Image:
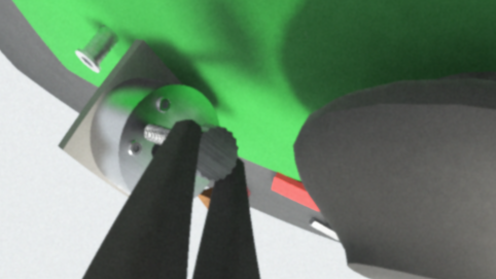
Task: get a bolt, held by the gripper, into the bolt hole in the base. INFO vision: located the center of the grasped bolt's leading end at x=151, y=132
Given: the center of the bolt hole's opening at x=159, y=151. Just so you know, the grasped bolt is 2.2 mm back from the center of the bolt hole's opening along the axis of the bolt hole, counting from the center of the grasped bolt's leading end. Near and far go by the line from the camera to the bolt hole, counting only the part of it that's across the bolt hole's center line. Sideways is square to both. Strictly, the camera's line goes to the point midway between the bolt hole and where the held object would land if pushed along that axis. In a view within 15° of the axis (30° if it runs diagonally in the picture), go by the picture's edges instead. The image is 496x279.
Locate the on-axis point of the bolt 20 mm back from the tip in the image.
x=173, y=139

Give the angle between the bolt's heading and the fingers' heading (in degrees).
67.3

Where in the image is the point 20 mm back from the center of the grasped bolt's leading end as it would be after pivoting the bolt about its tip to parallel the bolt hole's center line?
x=177, y=142

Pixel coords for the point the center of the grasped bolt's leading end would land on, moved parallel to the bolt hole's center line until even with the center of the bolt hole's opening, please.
x=148, y=131

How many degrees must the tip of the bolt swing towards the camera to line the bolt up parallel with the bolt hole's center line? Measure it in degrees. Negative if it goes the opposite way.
6.2

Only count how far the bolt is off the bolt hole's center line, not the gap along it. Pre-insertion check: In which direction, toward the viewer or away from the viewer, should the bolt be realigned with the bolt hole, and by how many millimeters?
Away from the viewer, 9.1 mm

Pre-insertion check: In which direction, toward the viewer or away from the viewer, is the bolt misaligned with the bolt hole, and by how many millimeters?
Toward the viewer, 9.1 mm

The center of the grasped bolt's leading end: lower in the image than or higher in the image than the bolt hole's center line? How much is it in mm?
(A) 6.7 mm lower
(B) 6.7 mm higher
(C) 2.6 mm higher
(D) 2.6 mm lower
B
